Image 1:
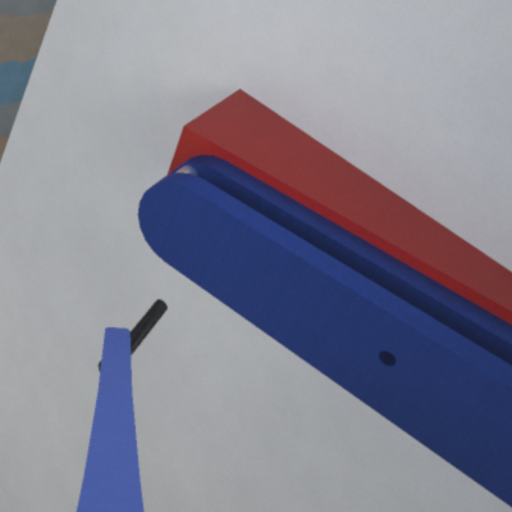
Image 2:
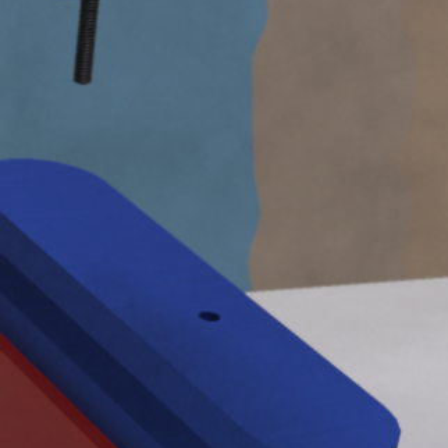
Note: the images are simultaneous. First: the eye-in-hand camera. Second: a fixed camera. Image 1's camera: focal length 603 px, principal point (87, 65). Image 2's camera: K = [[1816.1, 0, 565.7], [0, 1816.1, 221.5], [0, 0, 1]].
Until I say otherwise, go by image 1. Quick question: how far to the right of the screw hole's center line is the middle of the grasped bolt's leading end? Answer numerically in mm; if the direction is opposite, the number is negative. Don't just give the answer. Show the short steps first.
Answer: Leading end at (161, 304), screw hole at (387, 358)
Gap along the axis ≈ 22.5 mm
Pushed straight in, it lands at (210, 254)
Its miss has a component of 204.1 px to the left
Scale that way ≈ 5.06 px/mm
Offset = 204.1 / 5.06 = 40.3 mm
Answer: -40.3

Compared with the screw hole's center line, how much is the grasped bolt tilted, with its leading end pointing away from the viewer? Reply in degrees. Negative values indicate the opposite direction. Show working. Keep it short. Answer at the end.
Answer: If it were straight, the grasped bolt would be seen about 47° from end-on
It's seen about 51° from end-on
Its back end leans 51 - 47 = 4° away from the viewer, so its leading end points toward the viewer
Answer: -4
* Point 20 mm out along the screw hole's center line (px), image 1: (361, 426)
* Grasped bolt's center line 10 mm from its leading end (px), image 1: (136, 336)
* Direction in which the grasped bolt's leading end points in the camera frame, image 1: [0.59, -0.33, 0.74]
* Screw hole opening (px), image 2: (209, 316)
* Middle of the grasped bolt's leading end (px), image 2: (82, 81)
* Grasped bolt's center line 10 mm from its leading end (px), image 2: (87, 23)
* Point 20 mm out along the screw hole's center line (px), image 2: (231, 195)
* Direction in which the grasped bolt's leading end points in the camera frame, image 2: [-0.20, 0.88, 0.43]
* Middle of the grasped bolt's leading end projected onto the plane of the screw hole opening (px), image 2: (63, 209)

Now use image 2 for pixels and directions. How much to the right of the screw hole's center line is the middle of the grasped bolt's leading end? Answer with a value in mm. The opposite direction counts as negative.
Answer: -24.8

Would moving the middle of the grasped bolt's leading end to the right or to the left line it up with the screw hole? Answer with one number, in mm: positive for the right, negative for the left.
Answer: 24.8
